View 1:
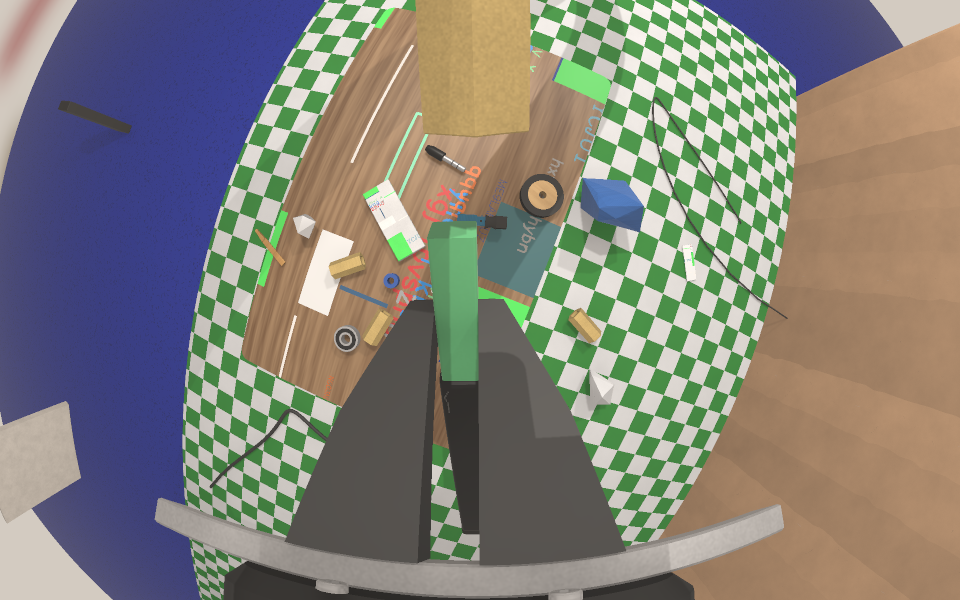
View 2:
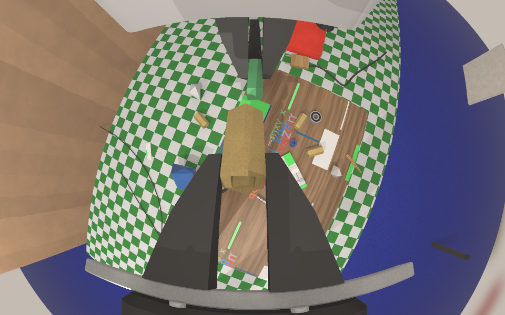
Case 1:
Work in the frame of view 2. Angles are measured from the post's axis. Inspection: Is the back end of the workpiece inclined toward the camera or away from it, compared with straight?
The back end is inclined 5° toward the camera.

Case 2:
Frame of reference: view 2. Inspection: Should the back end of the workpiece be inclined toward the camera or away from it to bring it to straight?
The back end should be inclined 5° away from the camera.

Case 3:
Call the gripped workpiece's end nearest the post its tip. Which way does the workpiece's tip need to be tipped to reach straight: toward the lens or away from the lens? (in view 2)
Toward the lens, by 5°.

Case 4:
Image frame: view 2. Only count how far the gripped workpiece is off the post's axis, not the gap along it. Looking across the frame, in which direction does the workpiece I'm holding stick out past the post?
To the left.

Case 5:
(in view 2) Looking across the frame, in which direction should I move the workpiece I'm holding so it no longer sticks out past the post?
To the right.

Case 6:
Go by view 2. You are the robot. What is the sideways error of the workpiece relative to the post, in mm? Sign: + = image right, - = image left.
-5.2 mm
